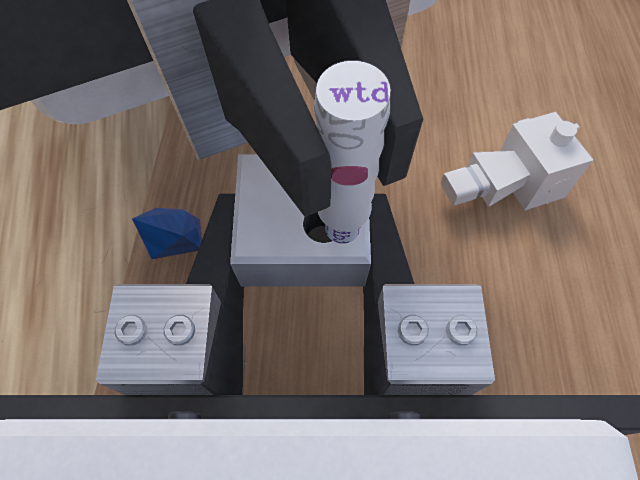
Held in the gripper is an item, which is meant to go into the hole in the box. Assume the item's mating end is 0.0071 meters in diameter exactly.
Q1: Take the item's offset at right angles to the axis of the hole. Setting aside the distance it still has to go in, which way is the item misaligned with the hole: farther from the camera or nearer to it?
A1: Nearer
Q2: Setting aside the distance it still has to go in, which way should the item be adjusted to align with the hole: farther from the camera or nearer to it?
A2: Farther
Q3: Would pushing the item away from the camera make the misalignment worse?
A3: No
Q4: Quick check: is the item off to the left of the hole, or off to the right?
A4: It's off to the right.
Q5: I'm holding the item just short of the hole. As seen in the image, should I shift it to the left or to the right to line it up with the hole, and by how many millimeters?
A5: To the left, 3.9 mm
